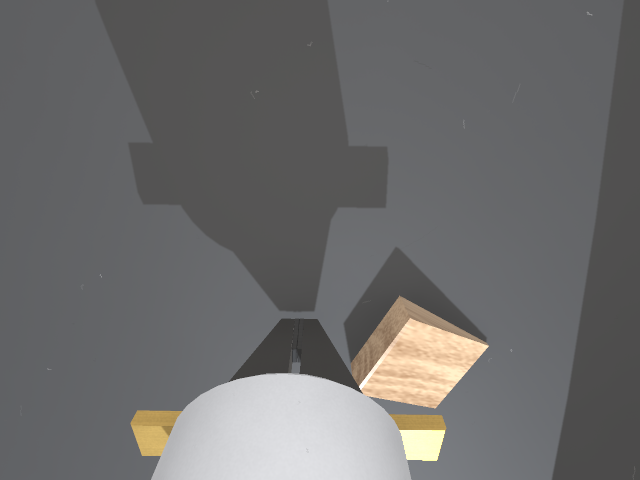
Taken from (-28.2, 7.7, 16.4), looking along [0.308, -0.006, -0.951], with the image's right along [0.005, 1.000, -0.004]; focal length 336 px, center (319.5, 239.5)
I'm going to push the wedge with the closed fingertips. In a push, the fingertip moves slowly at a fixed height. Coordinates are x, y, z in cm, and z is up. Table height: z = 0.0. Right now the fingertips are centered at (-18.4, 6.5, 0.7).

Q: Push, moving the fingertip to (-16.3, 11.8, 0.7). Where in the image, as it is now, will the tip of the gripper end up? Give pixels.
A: (395, 358)

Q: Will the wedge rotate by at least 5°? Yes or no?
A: Yes
